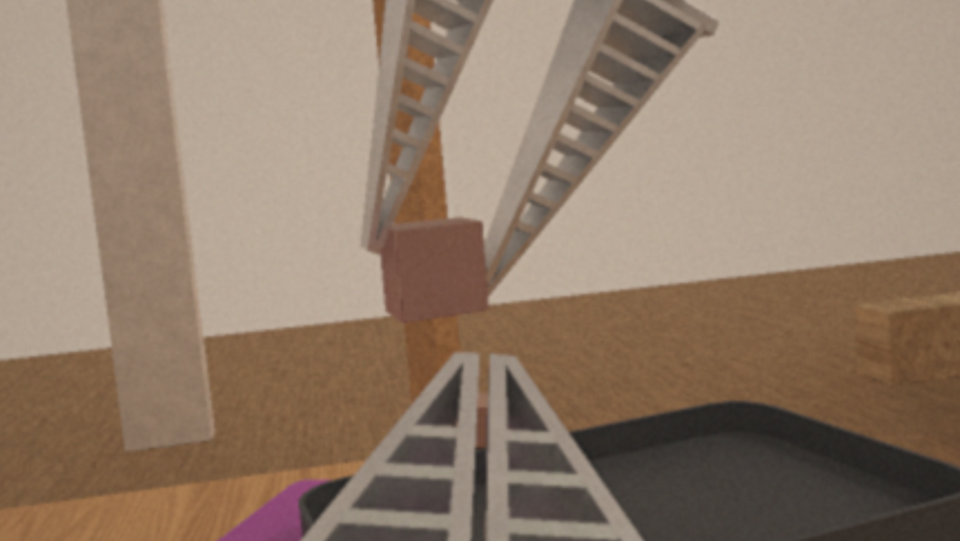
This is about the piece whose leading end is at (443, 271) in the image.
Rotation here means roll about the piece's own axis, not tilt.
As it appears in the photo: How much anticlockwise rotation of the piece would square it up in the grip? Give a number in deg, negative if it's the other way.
-27.8
